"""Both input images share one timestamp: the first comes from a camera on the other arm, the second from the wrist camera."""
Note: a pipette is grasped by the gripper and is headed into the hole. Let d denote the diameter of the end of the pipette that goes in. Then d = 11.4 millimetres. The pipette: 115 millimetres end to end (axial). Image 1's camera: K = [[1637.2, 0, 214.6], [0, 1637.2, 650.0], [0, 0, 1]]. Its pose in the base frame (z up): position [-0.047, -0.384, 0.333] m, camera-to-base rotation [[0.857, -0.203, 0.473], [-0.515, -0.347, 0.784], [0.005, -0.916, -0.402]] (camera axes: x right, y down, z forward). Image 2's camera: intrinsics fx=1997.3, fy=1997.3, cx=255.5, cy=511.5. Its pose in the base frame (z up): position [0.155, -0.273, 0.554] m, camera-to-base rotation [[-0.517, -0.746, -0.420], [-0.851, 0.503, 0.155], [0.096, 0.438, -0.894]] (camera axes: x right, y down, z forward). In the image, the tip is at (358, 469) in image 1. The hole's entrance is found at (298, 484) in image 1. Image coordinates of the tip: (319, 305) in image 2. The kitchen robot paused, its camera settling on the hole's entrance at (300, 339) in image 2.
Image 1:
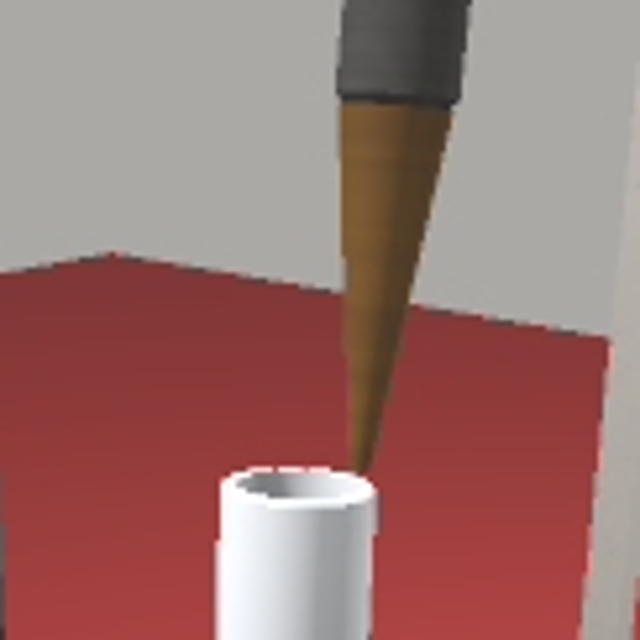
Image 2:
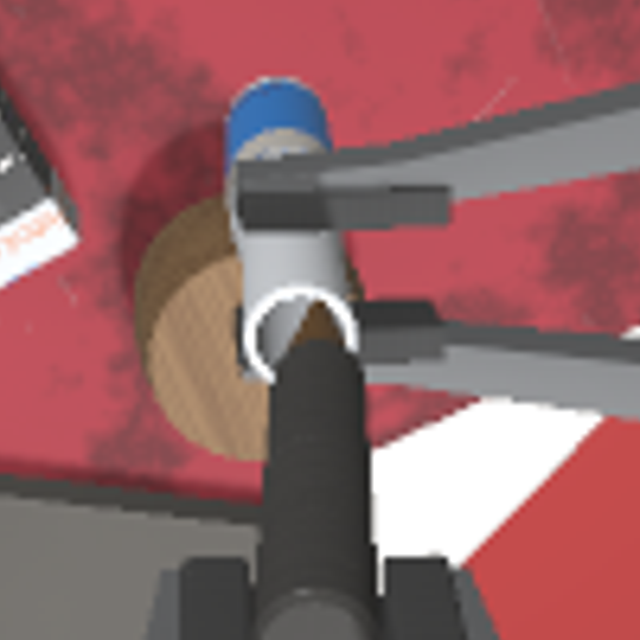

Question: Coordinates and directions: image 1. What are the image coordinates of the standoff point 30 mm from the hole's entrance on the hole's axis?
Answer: (309, 192)
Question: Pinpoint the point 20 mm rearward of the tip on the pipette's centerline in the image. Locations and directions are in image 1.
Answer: (379, 273)
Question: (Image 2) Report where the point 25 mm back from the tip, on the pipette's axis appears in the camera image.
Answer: (318, 356)
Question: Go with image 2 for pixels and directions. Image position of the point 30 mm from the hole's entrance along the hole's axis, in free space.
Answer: (309, 416)
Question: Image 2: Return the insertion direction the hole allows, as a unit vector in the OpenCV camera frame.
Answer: [-0.02, -0.43, 0.90]
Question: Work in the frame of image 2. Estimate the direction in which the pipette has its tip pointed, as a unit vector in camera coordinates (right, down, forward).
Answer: [0.03, -0.37, 0.93]
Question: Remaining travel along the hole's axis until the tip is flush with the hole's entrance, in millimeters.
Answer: 2.4 mm
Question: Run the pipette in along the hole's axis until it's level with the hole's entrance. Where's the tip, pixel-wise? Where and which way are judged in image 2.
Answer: (318, 299)
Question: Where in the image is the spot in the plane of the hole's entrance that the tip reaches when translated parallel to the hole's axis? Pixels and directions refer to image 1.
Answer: (357, 491)
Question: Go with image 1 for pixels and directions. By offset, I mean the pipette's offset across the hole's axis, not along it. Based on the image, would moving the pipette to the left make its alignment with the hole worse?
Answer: No
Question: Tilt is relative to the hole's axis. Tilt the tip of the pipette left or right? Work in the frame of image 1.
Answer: Right
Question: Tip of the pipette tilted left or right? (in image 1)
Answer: Left
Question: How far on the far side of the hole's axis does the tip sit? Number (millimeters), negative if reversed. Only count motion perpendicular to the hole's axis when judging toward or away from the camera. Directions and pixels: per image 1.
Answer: -2.1
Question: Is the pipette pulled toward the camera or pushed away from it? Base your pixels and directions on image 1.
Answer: pulled
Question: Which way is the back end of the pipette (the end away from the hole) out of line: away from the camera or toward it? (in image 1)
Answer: Away from the camera
